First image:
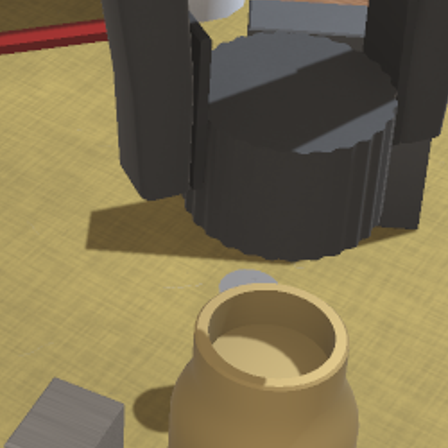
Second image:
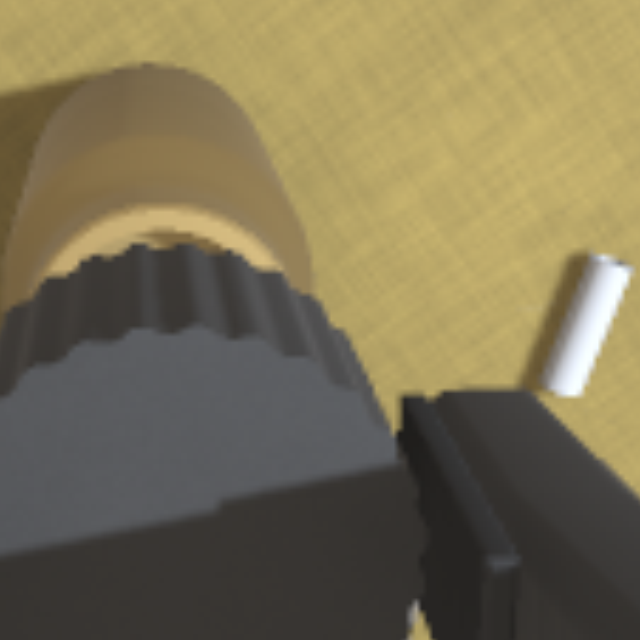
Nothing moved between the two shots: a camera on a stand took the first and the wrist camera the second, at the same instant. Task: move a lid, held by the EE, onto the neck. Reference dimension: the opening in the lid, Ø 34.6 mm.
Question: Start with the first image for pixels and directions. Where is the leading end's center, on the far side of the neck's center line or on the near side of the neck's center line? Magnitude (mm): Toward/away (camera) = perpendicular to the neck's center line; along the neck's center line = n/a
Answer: 0 mm
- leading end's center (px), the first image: [281, 195]
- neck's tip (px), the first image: [271, 332]
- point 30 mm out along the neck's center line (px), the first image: [282, 222]
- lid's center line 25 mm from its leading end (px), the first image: [291, 93]
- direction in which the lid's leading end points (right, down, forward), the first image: [0.00, 0.84, 0.55]
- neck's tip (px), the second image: [161, 343]
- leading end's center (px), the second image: [166, 449]
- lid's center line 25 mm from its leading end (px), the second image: [174, 564]
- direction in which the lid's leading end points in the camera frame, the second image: [0.00, -0.40, 0.92]
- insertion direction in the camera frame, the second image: [0.00, -0.39, 0.92]
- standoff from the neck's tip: 37 mm
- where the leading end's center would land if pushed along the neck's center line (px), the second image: [158, 337]
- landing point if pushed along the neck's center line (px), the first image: [268, 331]
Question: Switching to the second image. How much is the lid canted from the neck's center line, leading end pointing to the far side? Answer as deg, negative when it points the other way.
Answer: 0
